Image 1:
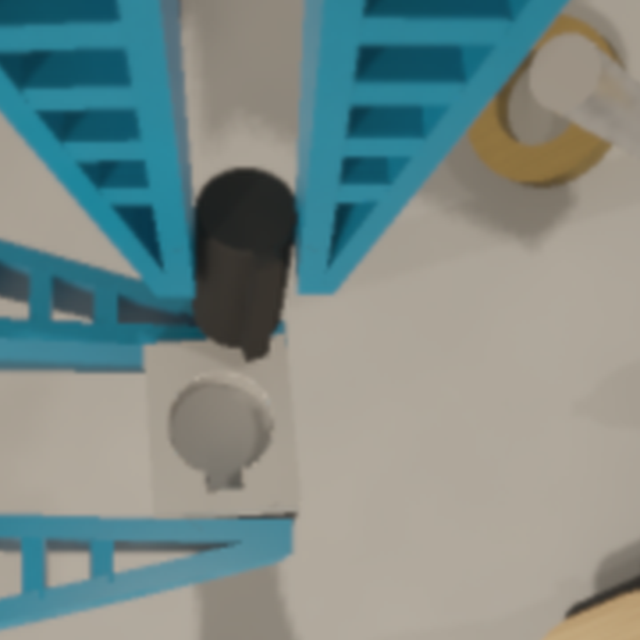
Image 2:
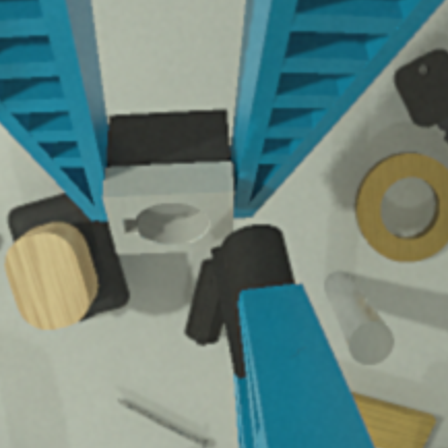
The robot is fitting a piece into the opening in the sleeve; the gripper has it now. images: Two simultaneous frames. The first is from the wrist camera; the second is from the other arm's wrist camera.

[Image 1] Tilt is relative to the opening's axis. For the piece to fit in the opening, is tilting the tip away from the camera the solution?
Yes
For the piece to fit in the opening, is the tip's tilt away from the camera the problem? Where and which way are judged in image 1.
No
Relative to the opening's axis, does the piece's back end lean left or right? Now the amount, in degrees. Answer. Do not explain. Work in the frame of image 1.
2° right
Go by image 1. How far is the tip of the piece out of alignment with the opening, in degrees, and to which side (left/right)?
2 degrees, left
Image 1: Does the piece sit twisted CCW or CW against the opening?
It sits twisted 14° CCW.
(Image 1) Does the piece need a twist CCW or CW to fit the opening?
It needs a 14° twist CW.
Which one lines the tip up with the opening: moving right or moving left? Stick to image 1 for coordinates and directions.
Left
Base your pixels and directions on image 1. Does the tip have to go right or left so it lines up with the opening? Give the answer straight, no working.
Left
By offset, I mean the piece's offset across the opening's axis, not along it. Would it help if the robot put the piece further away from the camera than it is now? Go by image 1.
No
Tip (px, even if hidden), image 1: (237, 309)
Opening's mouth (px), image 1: (221, 423)
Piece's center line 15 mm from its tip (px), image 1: (242, 260)
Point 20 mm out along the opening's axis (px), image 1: (219, 387)
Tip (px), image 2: (252, 239)
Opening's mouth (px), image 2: (171, 225)
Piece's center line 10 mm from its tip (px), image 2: (261, 281)
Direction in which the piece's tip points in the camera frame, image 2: [-0.14, -0.86, 0.49]
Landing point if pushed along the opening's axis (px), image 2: (251, 231)
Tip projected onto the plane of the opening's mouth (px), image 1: (237, 313)
